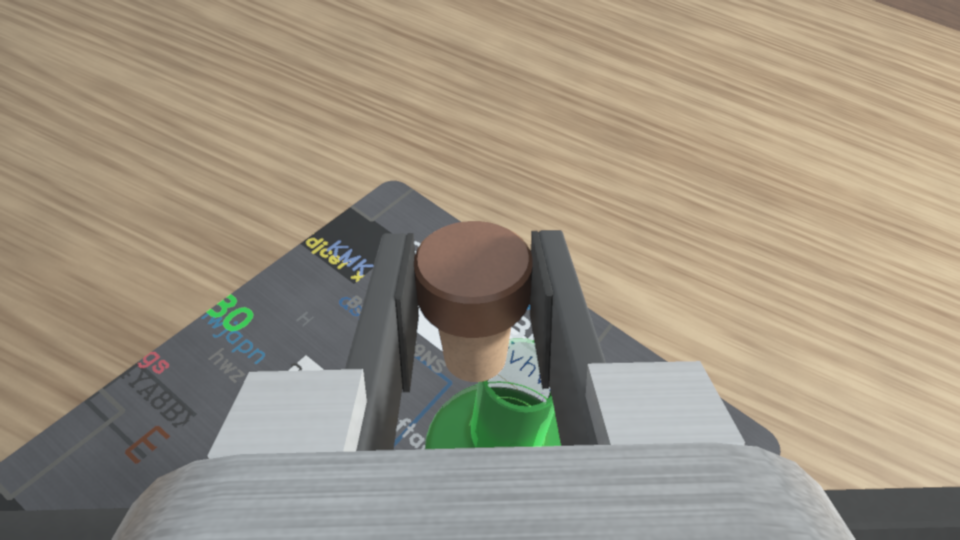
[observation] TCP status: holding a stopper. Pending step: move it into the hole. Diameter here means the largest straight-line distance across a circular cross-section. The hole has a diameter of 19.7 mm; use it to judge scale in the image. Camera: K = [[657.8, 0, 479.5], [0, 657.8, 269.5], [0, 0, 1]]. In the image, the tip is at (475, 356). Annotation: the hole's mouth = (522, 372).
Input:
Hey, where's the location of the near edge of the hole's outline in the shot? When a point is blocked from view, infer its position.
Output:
(516, 405)

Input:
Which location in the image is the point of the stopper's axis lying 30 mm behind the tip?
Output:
(473, 274)

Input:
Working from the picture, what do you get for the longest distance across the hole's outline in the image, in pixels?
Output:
74 px

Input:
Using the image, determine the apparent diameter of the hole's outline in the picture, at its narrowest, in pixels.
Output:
63 px

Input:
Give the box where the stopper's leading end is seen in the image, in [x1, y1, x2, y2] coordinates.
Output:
[444, 333, 506, 382]

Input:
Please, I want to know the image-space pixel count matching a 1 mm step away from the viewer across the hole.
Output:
3.2

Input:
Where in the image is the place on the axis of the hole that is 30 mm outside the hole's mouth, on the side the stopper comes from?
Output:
(539, 307)

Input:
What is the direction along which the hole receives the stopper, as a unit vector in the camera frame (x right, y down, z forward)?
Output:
[-0.08, 0.63, 0.78]

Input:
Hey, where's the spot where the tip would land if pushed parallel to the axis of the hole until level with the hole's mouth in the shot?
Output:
(473, 369)

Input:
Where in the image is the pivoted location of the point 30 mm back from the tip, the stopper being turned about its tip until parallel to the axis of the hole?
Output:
(485, 286)

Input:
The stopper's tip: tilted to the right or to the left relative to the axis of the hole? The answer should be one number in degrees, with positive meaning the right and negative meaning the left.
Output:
6

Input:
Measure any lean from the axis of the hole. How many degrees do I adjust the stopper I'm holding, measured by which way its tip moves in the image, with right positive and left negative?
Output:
-6°

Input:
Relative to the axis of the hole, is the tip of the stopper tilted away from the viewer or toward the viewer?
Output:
toward

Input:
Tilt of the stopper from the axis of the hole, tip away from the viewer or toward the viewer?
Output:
toward
